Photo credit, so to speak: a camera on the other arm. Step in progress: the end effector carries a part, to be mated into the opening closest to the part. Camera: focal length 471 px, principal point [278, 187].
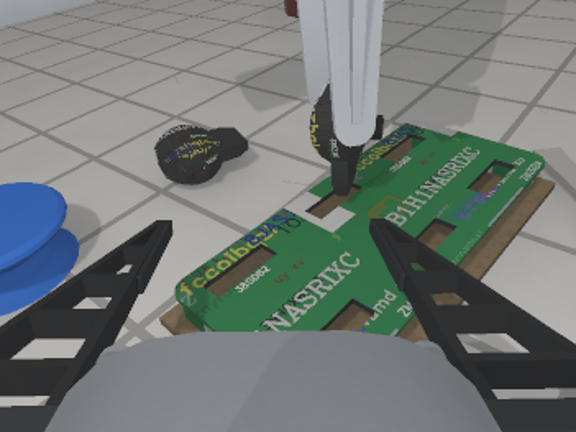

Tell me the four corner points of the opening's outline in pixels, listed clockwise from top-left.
[304, 211], [346, 180], [363, 187], [321, 219]
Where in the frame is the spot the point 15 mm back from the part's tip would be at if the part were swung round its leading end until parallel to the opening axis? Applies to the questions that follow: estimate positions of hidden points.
[346, 150]
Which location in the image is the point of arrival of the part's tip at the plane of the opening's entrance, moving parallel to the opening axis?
[346, 194]
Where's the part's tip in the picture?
[346, 184]
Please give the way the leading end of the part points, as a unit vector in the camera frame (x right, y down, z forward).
[0.09, 0.87, 0.48]
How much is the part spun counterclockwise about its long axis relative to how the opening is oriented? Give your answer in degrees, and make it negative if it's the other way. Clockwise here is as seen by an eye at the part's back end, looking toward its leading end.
26.9
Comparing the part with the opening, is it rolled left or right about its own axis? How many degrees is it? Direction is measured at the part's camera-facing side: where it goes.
Right, 26.9°
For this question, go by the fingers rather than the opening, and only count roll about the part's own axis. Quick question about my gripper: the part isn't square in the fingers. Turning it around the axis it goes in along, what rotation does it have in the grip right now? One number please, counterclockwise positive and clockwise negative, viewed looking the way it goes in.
-28.3°
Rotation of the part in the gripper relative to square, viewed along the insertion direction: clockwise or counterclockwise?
Clockwise
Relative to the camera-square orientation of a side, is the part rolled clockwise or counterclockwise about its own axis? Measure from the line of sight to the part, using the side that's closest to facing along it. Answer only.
Clockwise
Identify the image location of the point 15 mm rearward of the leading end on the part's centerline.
[345, 148]
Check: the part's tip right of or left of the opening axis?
Right
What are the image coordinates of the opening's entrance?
[334, 198]
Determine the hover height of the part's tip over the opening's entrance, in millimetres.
4.7 mm
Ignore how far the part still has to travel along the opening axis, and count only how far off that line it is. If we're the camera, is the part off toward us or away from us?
away from us
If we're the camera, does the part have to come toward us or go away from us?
toward us
